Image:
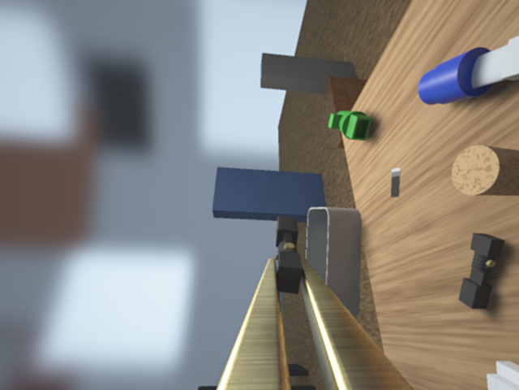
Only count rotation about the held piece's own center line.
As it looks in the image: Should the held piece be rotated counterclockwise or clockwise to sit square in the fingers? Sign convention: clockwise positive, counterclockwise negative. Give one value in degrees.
-6

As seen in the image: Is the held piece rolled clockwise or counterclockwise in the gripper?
clockwise
